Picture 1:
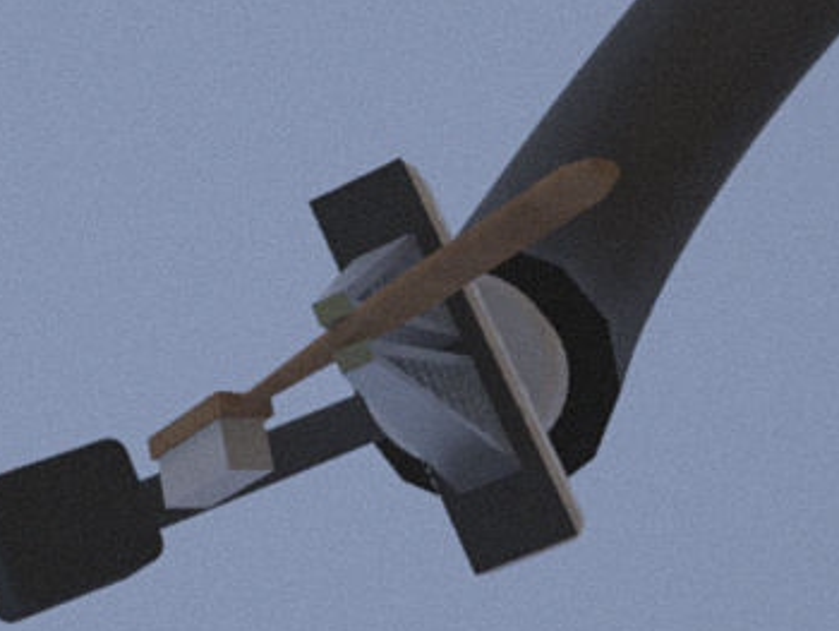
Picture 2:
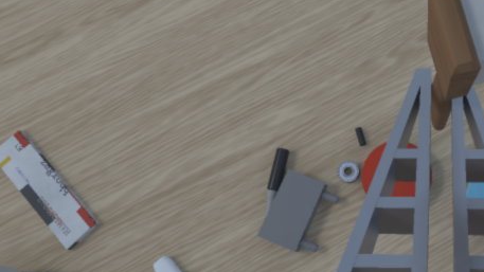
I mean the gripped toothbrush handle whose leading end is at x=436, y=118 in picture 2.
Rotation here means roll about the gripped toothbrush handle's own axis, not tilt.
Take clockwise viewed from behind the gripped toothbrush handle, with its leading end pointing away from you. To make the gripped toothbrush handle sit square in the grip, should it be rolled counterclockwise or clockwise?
Clockwise
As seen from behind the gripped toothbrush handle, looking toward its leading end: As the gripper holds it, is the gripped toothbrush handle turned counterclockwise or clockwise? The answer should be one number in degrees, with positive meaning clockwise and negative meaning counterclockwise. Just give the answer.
-16
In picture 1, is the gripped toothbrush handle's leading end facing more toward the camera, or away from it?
Toward
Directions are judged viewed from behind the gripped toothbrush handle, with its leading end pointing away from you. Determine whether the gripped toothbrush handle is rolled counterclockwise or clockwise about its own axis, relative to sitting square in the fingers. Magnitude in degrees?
Counterclockwise, 16°
